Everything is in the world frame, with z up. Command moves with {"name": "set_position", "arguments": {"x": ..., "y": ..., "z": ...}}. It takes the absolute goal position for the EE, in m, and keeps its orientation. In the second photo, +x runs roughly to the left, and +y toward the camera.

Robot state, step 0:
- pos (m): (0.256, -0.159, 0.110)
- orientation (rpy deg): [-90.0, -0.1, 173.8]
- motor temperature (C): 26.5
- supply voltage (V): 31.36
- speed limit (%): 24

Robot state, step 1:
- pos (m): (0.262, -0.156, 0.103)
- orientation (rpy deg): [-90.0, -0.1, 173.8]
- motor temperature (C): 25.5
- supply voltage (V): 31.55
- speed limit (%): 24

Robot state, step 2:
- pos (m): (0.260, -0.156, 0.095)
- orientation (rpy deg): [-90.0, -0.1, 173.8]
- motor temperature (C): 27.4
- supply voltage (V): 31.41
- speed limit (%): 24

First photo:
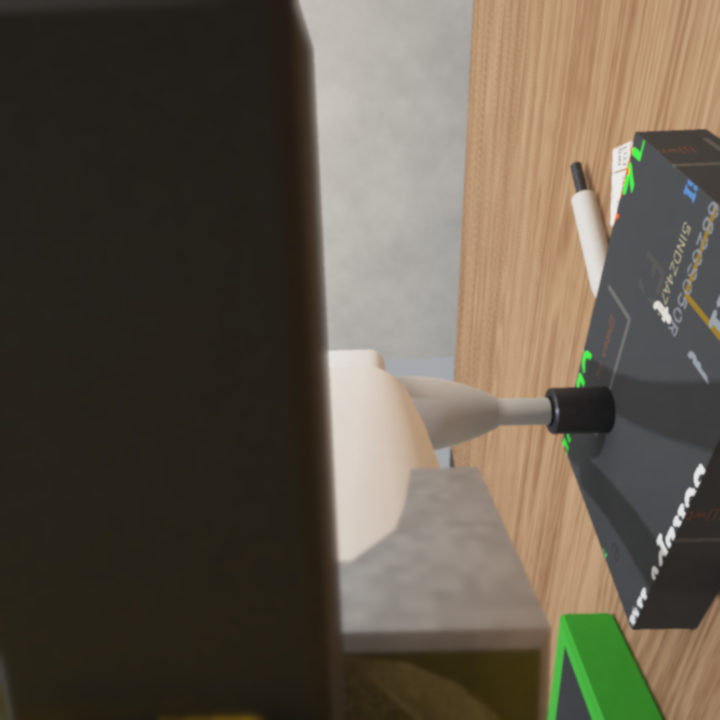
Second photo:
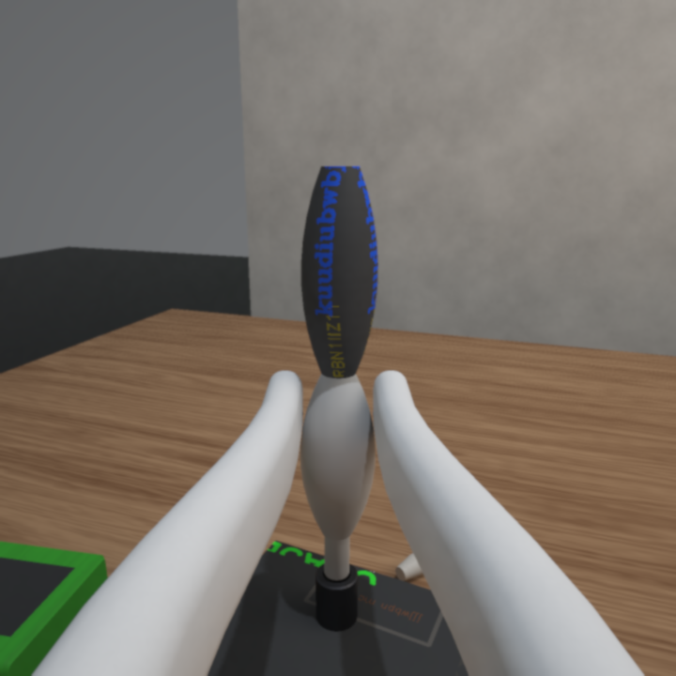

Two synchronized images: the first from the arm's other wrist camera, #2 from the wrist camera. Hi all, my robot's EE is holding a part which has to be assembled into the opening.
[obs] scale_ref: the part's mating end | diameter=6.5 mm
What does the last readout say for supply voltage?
31.41 V
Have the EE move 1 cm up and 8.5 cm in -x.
{"name": "set_position", "arguments": {"x": 0.175, "y": -0.156, "z": 0.105}}
